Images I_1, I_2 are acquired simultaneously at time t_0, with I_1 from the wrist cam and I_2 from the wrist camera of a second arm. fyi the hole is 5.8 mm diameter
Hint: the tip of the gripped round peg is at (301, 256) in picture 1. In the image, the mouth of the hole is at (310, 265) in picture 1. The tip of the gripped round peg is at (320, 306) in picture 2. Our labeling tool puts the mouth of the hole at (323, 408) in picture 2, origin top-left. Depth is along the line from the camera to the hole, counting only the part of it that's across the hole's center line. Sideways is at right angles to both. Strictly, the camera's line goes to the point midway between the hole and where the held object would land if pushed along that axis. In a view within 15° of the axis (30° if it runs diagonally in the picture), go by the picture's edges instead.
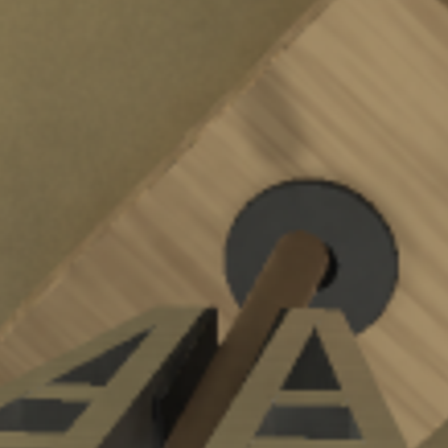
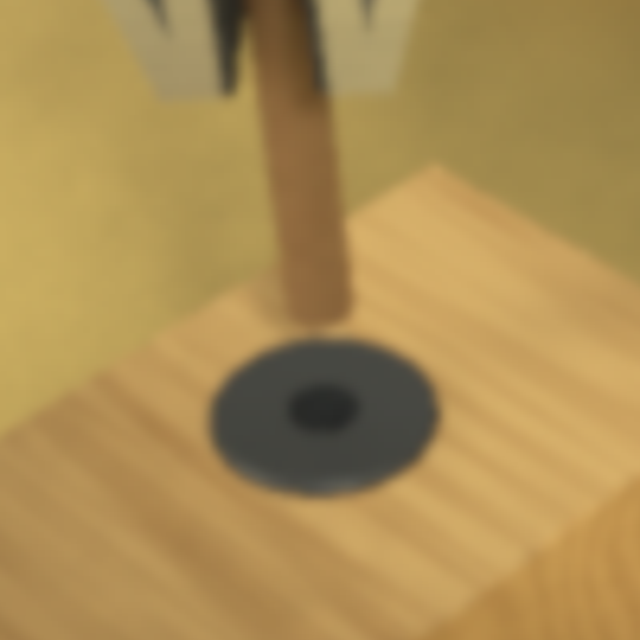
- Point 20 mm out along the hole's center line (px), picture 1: (284, 327)
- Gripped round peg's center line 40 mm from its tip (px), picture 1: (222, 411)
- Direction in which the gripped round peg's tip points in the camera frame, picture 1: [0.01, -0.33, 0.94]
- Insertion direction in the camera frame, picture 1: [-0.02, -0.31, 0.95]
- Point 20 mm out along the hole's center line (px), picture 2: (307, 206)
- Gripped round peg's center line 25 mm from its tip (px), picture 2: (287, 42)
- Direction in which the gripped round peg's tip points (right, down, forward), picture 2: [0.04, 0.70, 0.71]
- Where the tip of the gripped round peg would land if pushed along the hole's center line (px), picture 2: (326, 380)
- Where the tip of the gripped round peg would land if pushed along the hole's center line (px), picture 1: (310, 235)

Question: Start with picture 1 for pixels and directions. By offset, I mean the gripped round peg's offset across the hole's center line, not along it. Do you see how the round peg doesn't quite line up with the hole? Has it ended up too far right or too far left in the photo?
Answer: It's ended up too far left.

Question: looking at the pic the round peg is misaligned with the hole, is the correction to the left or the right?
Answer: to the right

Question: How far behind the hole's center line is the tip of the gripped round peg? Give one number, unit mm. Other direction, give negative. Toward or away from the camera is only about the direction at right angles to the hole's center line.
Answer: -3.1

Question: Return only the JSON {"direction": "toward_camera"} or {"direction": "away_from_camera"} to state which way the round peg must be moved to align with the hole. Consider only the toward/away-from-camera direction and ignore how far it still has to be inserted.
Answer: {"direction": "away_from_camera"}

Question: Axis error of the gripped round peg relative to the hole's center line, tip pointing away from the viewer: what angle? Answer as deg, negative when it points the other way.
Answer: -2
